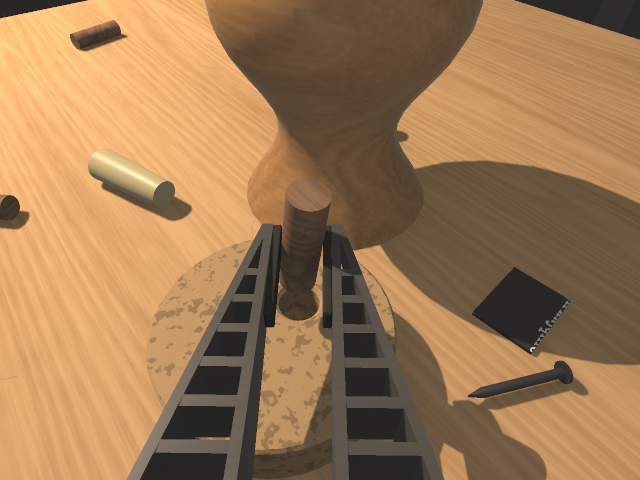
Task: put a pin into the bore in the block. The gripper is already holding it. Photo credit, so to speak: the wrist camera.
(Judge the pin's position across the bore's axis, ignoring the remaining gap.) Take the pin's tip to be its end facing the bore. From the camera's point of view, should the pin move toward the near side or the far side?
Toward the far side.
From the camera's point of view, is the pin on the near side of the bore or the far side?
The near side.
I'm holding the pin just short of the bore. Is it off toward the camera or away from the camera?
It's off toward the camera.
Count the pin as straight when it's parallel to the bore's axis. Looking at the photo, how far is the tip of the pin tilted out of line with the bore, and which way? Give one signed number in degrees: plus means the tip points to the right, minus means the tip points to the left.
-6°
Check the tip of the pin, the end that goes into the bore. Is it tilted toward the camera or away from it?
Away from it
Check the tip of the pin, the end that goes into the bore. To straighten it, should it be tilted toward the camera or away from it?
Toward the camera
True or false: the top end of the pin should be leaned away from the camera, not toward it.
True
